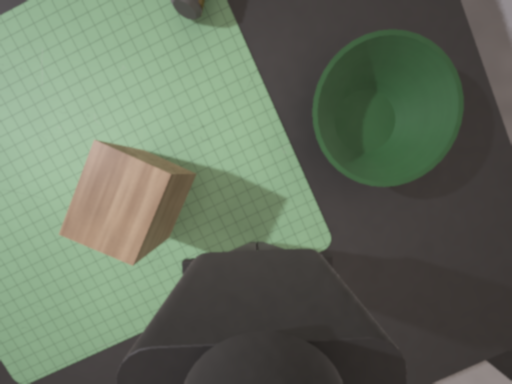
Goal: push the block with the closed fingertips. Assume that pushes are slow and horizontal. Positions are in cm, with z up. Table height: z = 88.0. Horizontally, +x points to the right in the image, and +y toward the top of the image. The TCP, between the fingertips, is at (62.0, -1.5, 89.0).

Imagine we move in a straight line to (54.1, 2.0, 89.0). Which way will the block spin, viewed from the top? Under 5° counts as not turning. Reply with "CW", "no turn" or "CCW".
no turn

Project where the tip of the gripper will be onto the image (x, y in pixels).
(161, 202)

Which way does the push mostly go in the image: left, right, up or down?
left

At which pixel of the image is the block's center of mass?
(139, 199)

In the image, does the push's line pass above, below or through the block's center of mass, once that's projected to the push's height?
Through it
